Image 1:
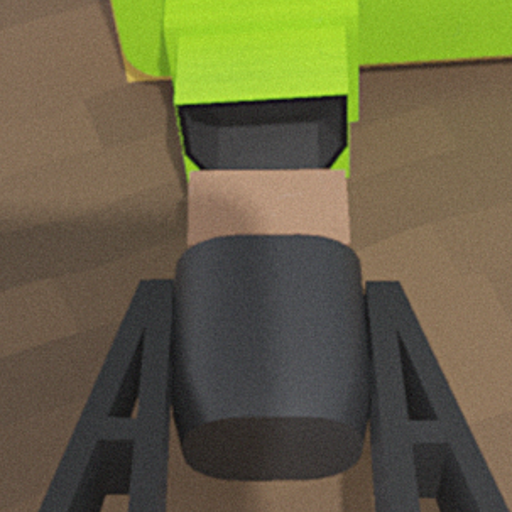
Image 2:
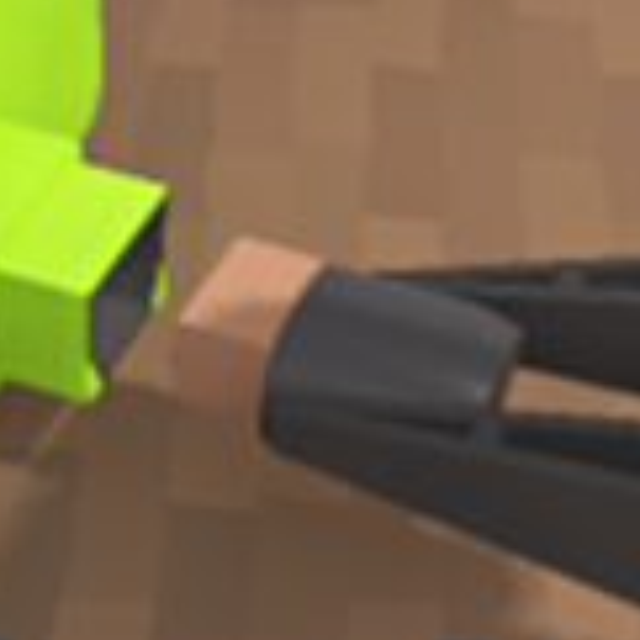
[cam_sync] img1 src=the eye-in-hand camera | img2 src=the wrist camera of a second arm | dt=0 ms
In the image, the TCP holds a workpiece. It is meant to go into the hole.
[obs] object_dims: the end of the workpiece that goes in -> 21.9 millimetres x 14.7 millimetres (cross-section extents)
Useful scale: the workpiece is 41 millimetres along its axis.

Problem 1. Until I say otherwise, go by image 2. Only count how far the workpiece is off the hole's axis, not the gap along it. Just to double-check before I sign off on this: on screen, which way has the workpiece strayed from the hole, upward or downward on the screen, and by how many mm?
Downward, 1 mm
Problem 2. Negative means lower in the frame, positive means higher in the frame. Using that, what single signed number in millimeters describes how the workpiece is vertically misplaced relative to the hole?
-1 mm
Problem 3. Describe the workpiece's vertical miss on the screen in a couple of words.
Too far down
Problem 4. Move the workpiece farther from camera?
No
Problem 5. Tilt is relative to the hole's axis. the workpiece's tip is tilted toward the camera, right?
yes
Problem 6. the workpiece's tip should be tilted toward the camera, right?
no
